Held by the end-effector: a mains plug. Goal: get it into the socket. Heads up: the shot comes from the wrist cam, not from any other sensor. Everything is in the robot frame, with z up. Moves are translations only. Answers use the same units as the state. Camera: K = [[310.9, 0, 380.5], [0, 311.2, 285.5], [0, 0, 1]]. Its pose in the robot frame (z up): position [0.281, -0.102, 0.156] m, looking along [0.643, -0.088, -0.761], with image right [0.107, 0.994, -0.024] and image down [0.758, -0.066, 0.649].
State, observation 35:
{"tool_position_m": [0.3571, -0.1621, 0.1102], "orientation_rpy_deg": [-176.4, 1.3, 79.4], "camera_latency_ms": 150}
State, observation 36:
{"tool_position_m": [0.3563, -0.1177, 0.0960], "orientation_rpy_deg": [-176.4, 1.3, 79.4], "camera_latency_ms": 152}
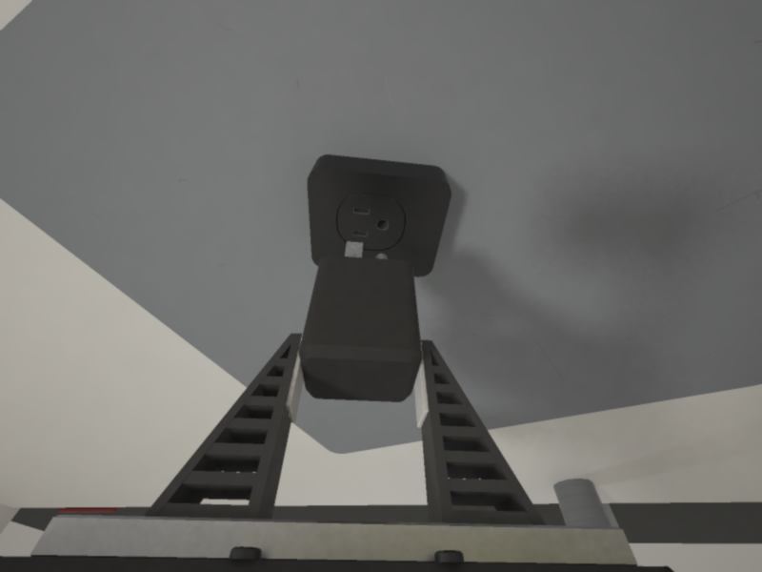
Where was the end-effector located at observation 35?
[0.3571, -0.1621, 0.1102]
